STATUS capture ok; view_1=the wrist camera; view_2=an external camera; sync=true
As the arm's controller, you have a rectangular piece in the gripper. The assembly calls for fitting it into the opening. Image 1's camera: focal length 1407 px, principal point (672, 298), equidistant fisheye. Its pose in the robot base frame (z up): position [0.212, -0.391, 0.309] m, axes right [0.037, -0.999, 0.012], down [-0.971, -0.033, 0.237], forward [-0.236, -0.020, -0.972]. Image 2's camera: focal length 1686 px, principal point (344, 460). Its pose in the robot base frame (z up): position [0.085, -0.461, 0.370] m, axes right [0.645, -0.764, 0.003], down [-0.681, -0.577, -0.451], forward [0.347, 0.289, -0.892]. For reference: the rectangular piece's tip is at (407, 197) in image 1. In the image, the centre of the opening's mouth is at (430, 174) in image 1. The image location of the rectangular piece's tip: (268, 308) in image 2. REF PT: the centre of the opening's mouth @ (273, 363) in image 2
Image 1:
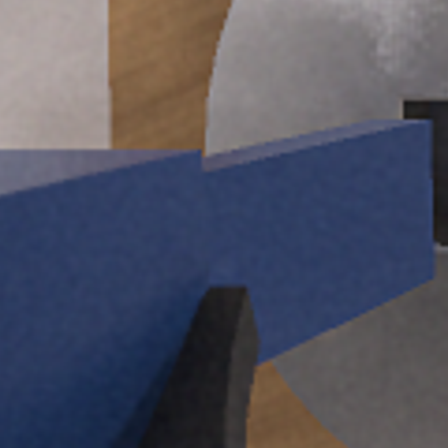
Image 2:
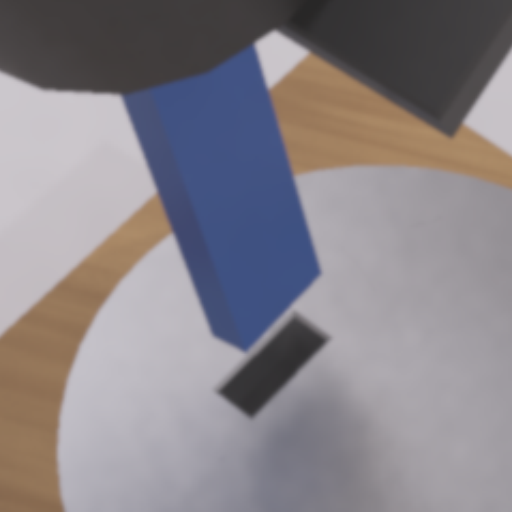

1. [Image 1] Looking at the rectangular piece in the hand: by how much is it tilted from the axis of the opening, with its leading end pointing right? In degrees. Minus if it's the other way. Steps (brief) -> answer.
Leading end at (407, 197)
50 mm back along its center line: (165, 282)
If it were straight, that would be at (305, 299)
The difference has a component of 144.5 px left
At about 11.22 px/mm, that's 144.5 / 11.22 = 12.9 mm
Its back end leans asin(12.9 / 50) = 15° that way, so its leading end points right
Answer: 15
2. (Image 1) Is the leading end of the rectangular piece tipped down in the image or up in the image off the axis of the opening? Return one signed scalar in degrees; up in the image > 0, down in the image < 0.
-1
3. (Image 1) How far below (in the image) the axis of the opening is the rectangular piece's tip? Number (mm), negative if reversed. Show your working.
Leading end at (407, 197), opening at (430, 174)
Gap along the axis ≈ 17.3 mm
Pushed straight in, it lands at (430, 175)
Its miss has a component of 0.9 px down in the image
Scale that way ≈ 7.68 px/mm
Offset = 0.9 / 7.68 = 0.1 mm
Answer: 0.1
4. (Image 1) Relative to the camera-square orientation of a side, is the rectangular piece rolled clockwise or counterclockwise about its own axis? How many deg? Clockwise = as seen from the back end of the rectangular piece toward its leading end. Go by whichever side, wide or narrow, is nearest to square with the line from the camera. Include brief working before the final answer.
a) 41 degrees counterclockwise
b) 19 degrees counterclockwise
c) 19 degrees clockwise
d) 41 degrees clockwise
Across its leading end, its midline runs from (405, 124) to (410, 269)
Square to the camera, that would run from (384, 128) to (431, 266)
So it's rolled about 19° clockwise
Answer: c
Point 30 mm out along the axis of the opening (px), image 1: (387, 216)
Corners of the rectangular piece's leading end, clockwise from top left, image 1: (384, 124), (427, 125), (431, 270), (389, 268)
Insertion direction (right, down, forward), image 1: [-0.01, -0.24, 0.97]
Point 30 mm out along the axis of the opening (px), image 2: (265, 261)
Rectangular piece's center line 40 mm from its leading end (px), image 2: (203, 113)
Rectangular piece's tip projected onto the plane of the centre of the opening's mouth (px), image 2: (272, 364)
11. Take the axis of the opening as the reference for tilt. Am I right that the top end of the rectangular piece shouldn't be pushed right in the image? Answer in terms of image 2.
No
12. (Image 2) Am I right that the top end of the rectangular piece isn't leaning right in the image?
Yes
